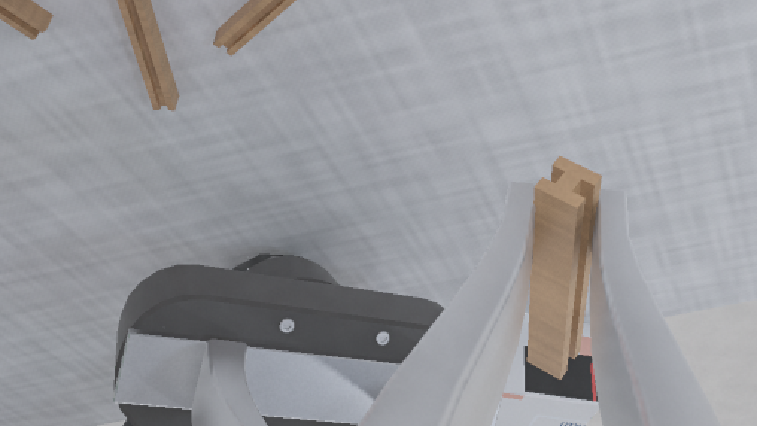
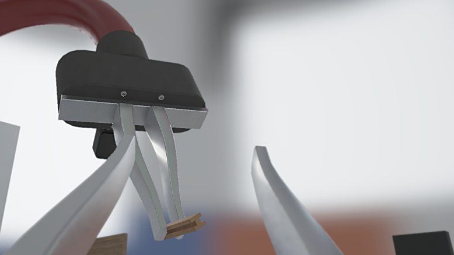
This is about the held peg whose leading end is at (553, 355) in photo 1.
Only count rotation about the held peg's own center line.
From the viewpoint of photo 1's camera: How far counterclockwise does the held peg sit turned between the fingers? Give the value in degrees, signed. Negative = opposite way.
-27
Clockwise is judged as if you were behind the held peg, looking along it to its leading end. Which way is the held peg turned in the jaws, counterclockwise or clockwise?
clockwise
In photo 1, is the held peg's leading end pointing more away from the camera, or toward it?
away
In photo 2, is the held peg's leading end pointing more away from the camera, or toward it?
toward
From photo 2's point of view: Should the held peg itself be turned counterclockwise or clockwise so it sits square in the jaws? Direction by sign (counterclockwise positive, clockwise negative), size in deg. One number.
-27
